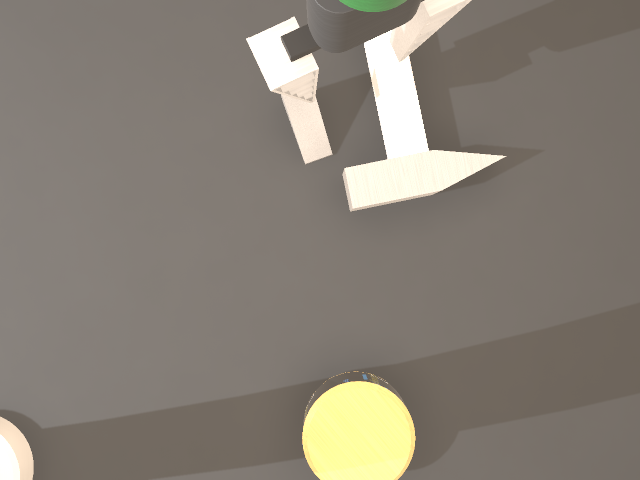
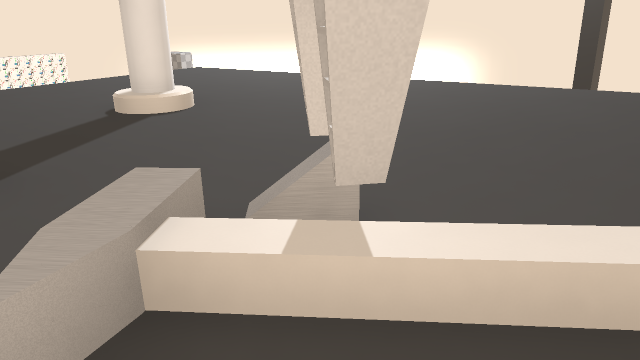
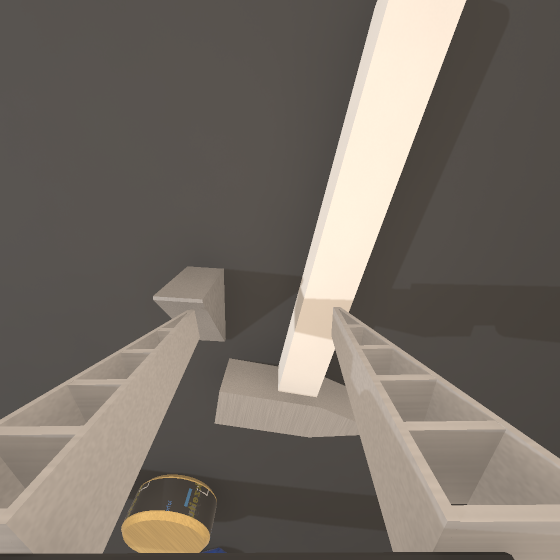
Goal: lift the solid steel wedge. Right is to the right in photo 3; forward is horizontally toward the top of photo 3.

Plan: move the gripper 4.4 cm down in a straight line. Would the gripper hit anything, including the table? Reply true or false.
true
